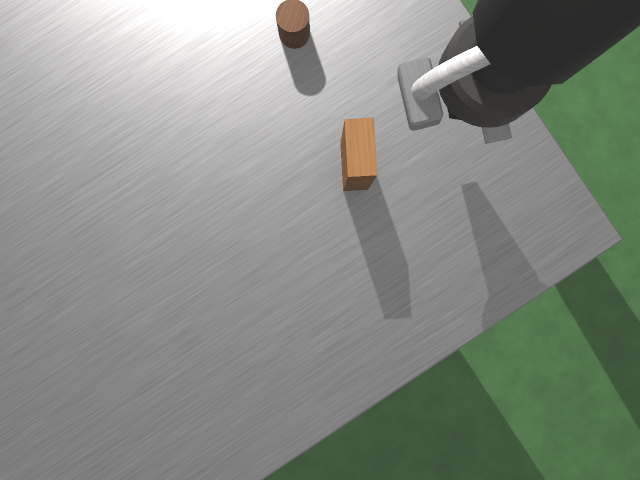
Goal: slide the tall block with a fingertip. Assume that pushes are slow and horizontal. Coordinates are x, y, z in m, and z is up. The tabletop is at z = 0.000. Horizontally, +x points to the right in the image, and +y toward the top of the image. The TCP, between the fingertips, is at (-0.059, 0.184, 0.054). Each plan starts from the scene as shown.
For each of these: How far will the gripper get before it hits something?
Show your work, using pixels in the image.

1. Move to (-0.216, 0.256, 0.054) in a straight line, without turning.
Path of the gripper's tip: (456, 111) to (287, 35)
Height above the table: 0.054 m to 0.054 m
Nothing is in the way.
Answer: All the way

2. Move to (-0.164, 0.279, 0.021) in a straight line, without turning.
Path of the gripper's tip: (456, 111) to (341, 24)
Height above the table: 0.054 m to 0.021 m
Nothing is in the way.
Answer: All the way

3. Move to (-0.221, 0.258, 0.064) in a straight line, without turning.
Path of the gripper's tip: (456, 111) to (280, 28)
Height above the table: 0.054 m to 0.064 m
Nothing is in the way.
Answer: All the way
